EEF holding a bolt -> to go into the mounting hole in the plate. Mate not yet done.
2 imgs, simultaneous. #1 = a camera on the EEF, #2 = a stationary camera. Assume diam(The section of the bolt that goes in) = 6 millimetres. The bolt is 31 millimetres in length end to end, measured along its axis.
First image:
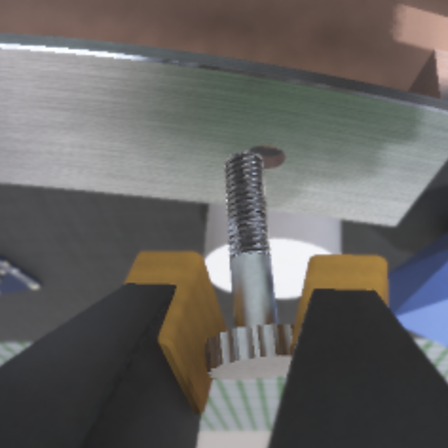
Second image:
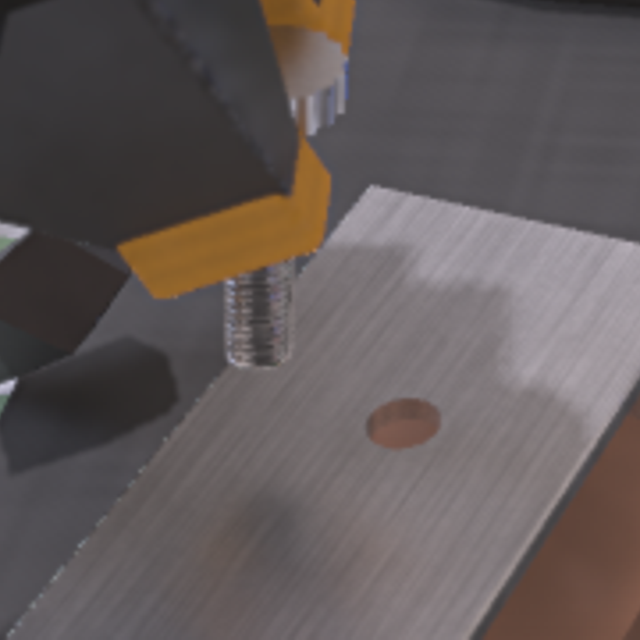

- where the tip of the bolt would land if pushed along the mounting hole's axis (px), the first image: (249,112)
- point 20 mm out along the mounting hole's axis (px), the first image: (259,261)
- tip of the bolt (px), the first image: (243,160)
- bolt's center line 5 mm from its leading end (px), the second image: (259,307)
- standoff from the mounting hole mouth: 9.4 mm
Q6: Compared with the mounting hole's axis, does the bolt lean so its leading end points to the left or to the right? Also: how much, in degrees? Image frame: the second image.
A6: left, 7°
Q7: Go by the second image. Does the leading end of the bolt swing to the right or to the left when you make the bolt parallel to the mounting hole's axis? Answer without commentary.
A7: right
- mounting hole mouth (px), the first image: (265,157)
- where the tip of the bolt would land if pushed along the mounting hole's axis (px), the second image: (269,431)
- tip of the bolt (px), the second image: (259,353)
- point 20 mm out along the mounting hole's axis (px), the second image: (386,256)
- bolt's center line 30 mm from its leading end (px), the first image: (260,362)
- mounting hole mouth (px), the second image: (403,423)
